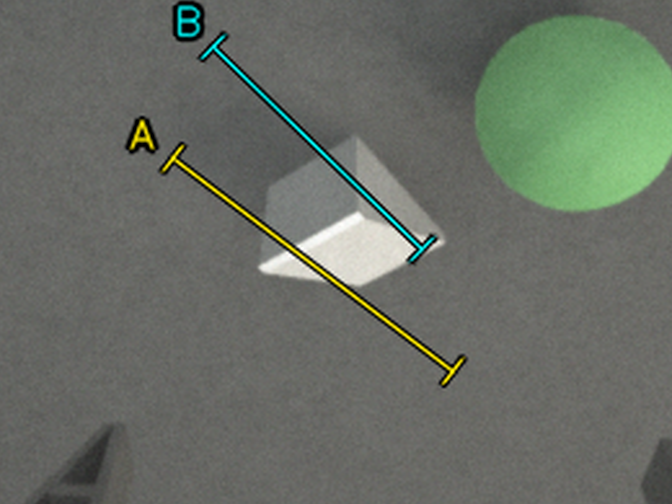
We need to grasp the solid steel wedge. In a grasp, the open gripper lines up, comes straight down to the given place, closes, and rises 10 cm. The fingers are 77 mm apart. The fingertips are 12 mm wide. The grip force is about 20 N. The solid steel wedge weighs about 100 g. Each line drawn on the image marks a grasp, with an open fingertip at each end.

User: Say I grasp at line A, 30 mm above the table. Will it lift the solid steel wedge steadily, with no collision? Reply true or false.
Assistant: false
